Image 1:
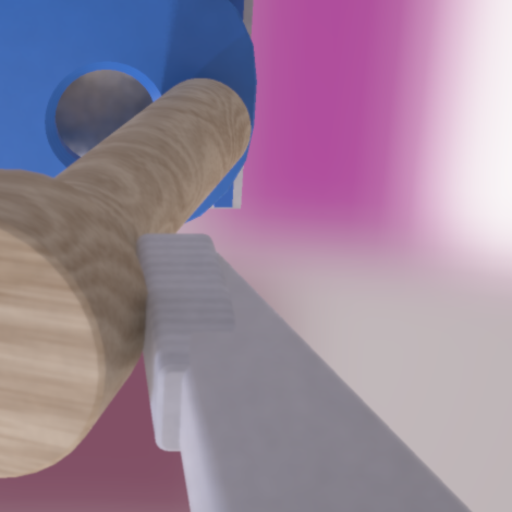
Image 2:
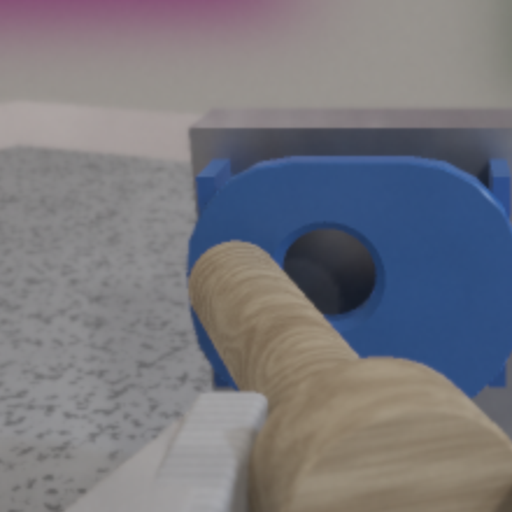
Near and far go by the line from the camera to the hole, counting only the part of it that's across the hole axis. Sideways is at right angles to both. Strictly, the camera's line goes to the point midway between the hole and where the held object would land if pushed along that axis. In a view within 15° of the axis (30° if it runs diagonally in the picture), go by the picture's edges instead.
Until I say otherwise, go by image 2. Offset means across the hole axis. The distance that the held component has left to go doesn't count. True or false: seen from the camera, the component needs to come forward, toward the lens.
True

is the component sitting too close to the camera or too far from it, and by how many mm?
too far from the camera, 7.0 mm

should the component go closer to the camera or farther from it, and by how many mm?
closer to the camera, 7.0 mm

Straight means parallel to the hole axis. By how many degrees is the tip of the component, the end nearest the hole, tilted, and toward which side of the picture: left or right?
19° to the left

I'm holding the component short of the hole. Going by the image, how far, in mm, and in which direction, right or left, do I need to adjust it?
13.6 mm, right

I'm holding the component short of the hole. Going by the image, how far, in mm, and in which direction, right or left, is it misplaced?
13.6 mm, left
